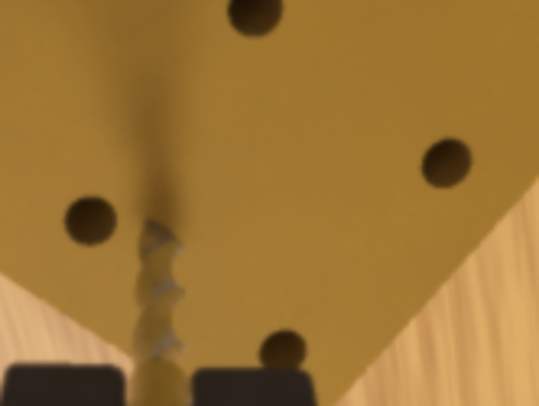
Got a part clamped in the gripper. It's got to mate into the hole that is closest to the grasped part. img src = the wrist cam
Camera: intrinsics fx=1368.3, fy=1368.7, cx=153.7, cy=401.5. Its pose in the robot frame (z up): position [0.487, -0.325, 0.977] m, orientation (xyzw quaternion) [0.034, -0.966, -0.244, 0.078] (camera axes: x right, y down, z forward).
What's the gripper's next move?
Tilt the part's rear end 8° right and 3° away from the camera, pivoting on its leading end. Move the part 5.9 mm left and 3.4 mm towards the camera. Then push it straight in.
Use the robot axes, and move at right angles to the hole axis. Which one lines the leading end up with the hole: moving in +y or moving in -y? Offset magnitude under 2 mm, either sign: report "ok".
ok
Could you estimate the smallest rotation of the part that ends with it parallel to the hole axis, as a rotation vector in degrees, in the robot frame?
[0, -9, 0]
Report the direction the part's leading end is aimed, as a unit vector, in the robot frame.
[-0.15, 0.00, -0.99]
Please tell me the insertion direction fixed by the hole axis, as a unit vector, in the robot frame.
[0.00, 0.00, -1.00]
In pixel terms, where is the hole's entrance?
(90, 221)
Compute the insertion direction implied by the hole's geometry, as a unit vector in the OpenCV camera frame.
[-0.13, -0.48, 0.87]
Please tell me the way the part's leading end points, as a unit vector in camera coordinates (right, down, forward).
[0.01, -0.46, 0.89]
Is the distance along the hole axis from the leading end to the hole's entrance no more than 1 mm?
Yes
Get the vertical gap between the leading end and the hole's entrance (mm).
0.4 mm
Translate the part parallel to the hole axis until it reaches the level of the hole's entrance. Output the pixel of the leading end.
(161, 234)
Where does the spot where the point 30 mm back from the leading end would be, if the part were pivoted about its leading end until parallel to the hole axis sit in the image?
(218, 386)
